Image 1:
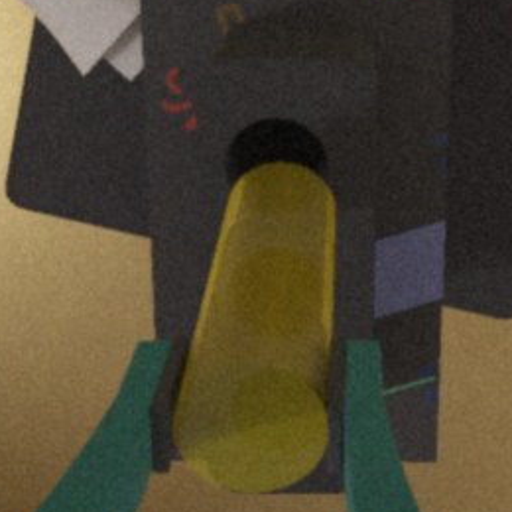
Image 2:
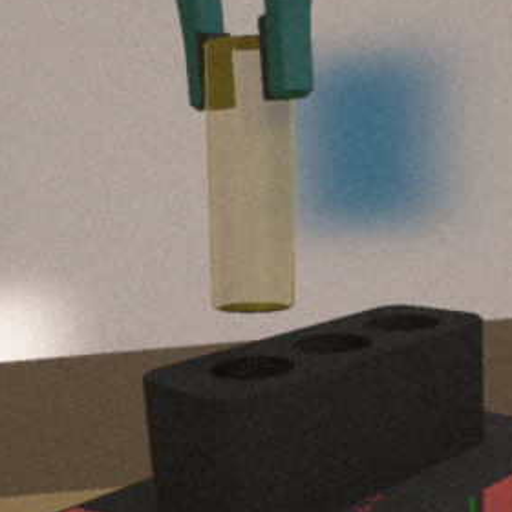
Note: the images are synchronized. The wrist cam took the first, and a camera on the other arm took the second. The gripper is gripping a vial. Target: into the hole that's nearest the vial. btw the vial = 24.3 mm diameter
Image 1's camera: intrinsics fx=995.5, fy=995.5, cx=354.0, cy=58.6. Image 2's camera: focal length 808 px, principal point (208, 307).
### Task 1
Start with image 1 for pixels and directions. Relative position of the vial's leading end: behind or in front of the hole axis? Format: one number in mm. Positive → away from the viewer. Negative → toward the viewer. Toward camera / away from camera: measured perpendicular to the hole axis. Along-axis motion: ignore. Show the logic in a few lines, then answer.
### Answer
Image 1: tip at (281, 209), hole at (276, 167)
Image 2: tip at (253, 307), hole at (252, 367)
Let g be the gap along the axis, d the offset away from image 1's camera, and s the offset to the right in image 1
s ≈ 3.2 mm
In image 1 it looks 9.2 mm out along the axis: 0.35 g + 0.93 d - 0.02 s = 9.2
In image 2 it looks 17.4 mm out along the axis: 0.96 g + 0.13 d + 0.23 s = 17.4
Solving: g = 16.9 mm, d = 3.6 mm
Answer: 3.6
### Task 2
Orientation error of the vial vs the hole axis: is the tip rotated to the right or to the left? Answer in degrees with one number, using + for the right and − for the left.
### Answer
-1
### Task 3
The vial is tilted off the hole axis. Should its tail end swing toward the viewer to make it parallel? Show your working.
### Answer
If it were straight, the vial would be seen about 23° from end-on
It's seen about 27° from end-on
Its tail end leans 27 - 23 = 4° away from the viewer, so its tip points toward the viewer
Answer: Yes
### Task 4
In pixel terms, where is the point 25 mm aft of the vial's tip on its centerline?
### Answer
(274, 266)
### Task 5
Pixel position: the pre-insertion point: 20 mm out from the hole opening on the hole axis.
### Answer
(269, 198)
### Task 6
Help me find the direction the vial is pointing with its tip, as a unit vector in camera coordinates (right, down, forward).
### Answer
[0.00, -0.31, 0.95]
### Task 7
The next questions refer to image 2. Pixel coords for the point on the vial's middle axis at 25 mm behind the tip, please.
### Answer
(251, 221)
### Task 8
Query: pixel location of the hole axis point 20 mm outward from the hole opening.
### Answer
(247, 300)
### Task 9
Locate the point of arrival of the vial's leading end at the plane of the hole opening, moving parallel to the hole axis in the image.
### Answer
(257, 362)
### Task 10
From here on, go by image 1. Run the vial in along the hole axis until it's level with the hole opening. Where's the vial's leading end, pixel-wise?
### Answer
(286, 182)
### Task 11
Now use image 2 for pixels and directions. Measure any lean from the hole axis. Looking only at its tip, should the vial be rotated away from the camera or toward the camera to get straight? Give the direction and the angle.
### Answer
Away from the camera, 3°
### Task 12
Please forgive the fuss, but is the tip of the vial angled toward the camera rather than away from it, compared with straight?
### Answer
Yes
